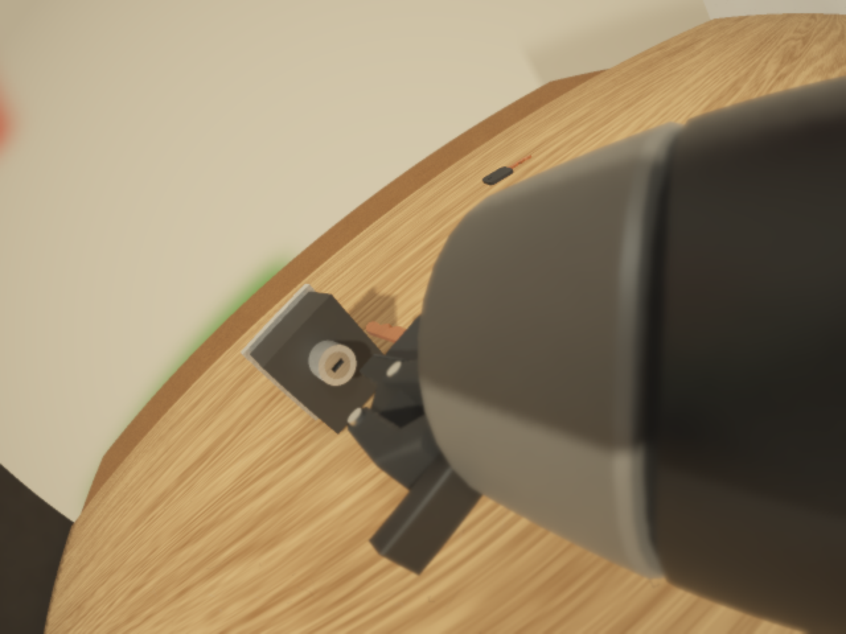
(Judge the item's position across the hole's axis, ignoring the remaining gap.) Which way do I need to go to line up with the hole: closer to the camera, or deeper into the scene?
Closer to the camera.
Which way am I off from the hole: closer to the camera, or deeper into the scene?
Deeper into the scene.
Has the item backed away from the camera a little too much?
Yes
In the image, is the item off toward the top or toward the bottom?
Top
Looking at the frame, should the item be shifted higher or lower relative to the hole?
Lower
